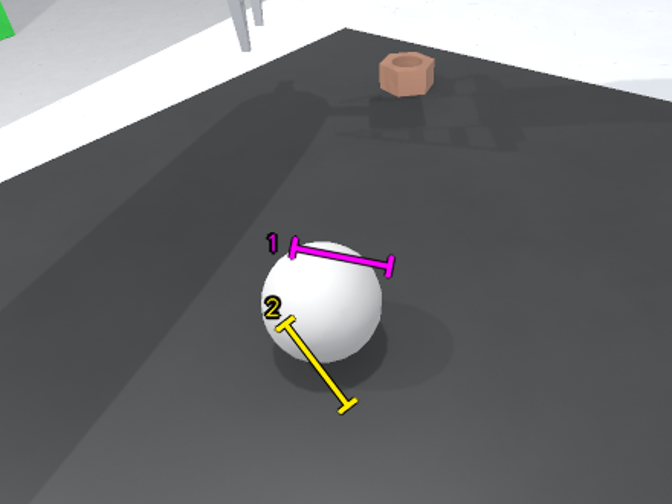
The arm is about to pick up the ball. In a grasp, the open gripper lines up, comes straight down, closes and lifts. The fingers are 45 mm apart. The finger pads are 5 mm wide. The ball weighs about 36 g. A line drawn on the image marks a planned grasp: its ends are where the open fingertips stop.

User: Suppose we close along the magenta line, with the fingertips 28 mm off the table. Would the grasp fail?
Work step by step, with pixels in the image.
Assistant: Open fingertips: [293, 247] and [389, 266]
Way in: clear.
The fingers overlap it by 7 mm from their tips.
They only catch its edge, so the first finger pushes it aside.
Answer: Yes
